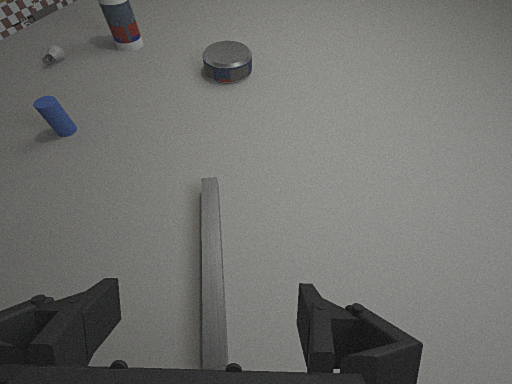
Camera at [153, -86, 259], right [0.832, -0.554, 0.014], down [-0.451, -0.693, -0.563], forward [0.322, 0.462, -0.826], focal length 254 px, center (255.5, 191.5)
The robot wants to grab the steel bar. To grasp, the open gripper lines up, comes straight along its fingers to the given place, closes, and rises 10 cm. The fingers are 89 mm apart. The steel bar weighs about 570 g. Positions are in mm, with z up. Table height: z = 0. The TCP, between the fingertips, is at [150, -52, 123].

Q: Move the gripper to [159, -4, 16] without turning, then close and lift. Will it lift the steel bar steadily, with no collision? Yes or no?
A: Yes
